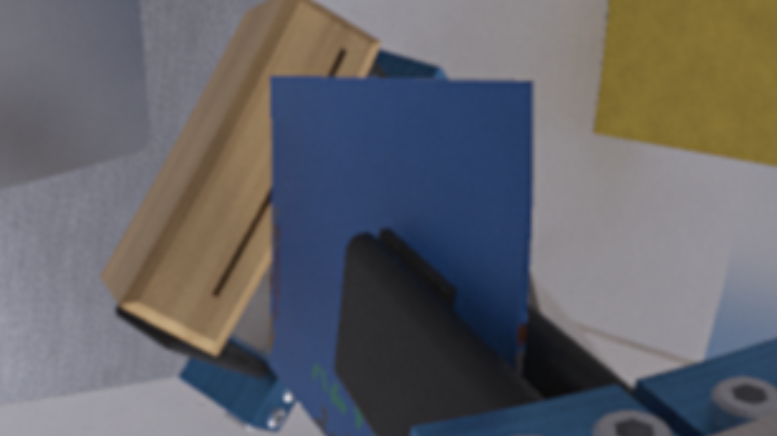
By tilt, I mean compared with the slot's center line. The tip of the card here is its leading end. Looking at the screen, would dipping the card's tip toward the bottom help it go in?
Yes
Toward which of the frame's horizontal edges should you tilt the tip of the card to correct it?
Toward the bottom edge
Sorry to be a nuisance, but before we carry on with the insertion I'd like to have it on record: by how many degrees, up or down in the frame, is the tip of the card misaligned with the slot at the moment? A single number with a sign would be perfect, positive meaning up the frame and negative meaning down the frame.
+4.9°
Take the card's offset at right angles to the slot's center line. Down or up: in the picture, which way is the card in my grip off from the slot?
down
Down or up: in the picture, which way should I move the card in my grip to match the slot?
up
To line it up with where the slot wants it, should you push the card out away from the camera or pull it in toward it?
Push out
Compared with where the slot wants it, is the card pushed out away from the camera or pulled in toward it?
Pulled in
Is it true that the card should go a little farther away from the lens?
Yes
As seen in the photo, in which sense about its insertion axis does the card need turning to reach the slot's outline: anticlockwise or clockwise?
clockwise
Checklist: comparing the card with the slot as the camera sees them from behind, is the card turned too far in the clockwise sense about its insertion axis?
No
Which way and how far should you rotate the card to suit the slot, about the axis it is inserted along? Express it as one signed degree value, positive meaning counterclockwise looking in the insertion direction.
-31.1°
